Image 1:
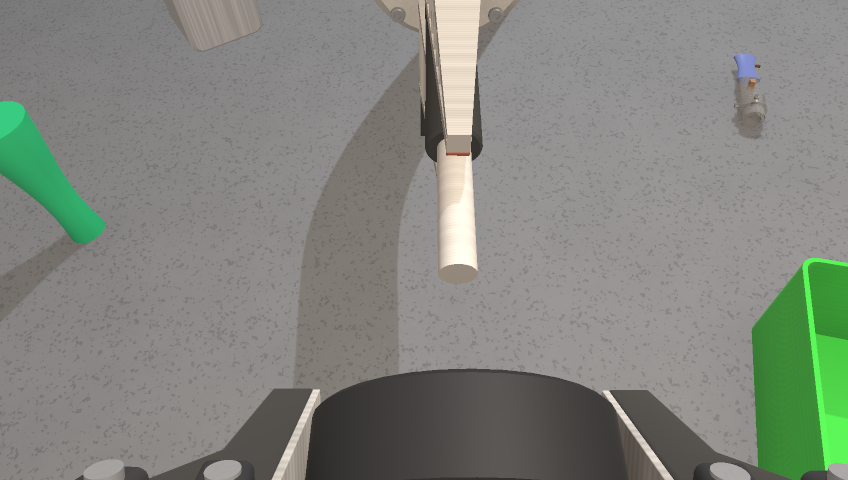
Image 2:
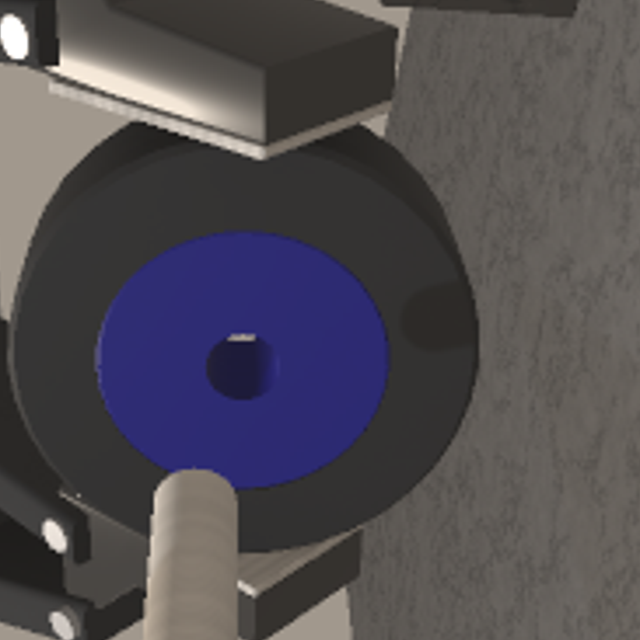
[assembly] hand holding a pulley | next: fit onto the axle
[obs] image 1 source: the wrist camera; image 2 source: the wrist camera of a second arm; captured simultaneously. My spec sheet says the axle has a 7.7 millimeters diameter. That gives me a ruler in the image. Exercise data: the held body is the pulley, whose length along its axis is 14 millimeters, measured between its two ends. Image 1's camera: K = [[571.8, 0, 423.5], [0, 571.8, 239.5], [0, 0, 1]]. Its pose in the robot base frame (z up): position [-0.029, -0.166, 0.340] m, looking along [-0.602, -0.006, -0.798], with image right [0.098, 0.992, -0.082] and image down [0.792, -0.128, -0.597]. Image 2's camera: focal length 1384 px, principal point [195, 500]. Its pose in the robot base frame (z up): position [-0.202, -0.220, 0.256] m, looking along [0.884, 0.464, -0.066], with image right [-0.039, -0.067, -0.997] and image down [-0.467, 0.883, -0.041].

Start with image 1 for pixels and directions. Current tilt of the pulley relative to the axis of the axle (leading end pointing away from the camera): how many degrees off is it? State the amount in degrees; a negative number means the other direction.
0
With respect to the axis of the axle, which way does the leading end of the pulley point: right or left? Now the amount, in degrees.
0 degrees
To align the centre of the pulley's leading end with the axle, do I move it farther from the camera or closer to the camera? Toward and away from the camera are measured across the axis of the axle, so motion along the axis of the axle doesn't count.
Closer
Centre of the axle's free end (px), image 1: [457, 274]
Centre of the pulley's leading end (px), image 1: [462, 421]
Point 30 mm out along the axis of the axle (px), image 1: [462, 433]
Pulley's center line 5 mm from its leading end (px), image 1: [463, 451]
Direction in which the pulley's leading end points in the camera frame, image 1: [0.01, -0.83, 0.55]
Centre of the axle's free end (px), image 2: [195, 503]
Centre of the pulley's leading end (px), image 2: [242, 368]
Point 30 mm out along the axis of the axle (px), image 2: [201, 352]
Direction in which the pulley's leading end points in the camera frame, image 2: [-0.02, 0.56, -0.83]
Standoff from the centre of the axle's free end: 26.8 mm
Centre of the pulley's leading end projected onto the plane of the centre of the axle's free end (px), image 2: [244, 505]
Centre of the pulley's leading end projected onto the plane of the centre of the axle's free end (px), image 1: [458, 285]
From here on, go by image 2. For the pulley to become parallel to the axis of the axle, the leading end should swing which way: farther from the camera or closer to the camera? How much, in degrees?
0 degrees
